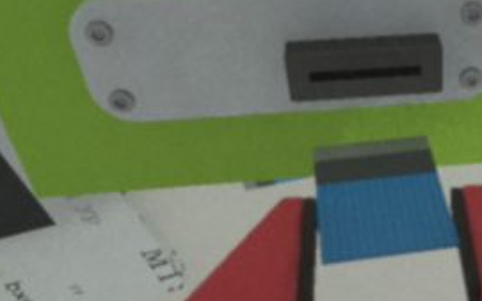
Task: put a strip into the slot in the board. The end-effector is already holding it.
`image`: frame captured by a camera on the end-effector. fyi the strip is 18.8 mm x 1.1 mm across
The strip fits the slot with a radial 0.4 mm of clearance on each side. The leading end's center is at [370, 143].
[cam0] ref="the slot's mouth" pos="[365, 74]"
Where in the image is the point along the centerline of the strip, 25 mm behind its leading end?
[389, 245]
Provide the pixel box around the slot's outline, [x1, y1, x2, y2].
[309, 66, 421, 83]
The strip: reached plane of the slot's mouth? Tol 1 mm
no
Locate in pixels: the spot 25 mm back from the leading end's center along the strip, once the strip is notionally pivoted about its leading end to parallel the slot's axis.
[379, 247]
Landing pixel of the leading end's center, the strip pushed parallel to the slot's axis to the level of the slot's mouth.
[366, 98]
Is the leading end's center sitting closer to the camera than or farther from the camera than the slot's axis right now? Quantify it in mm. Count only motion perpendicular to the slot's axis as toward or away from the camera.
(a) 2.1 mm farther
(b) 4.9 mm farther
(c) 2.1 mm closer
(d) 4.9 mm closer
b
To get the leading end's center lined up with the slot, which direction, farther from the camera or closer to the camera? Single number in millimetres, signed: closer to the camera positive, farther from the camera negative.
4.9
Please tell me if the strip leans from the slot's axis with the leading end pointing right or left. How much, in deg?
left, 3.3°
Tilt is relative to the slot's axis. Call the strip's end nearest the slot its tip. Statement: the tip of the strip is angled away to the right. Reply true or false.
false
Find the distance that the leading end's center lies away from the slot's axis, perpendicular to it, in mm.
4.9 mm
